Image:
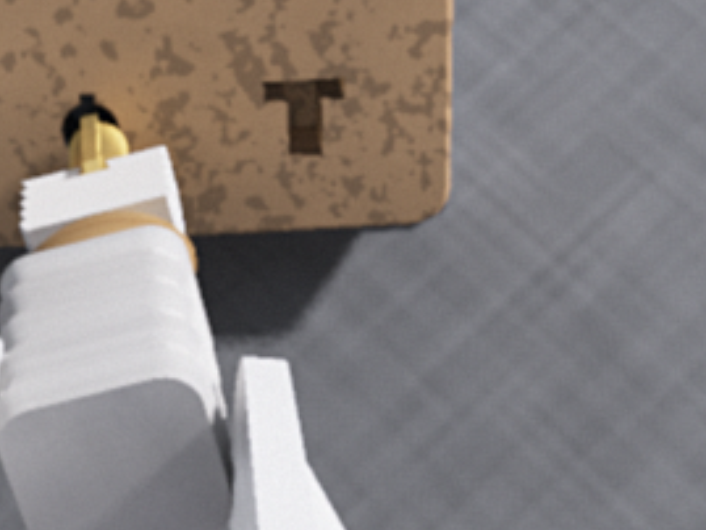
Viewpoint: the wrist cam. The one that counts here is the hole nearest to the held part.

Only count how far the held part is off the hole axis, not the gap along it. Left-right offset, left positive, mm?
-1.9 mm
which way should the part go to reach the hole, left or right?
left
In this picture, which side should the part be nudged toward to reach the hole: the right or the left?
It should be nudged toward the left.
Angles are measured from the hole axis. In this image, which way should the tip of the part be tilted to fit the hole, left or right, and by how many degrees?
Right, 5.5 degrees
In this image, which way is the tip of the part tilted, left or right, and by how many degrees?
Left, 5.5 degrees
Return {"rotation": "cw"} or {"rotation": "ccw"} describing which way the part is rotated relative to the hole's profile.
{"rotation": "ccw"}
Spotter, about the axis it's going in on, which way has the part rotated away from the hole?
Counterclockwise
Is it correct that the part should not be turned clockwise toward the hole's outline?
No
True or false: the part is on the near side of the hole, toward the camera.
False
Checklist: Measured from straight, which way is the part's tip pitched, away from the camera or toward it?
The tip is pitched 2.4° toward the camera.
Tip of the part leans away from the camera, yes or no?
No
